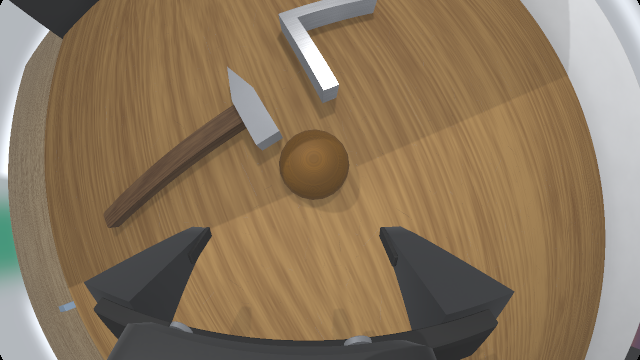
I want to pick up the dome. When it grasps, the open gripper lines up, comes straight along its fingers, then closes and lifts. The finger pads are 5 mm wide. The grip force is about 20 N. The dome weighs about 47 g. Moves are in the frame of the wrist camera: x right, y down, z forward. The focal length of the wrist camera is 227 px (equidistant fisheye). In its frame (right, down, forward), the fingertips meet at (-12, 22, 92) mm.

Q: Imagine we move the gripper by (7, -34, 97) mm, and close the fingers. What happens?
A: It slips out of the fingers as they lift.

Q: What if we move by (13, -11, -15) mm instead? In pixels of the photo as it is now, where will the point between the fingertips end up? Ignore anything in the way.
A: (324, 214)

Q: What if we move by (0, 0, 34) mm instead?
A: (299, 220)
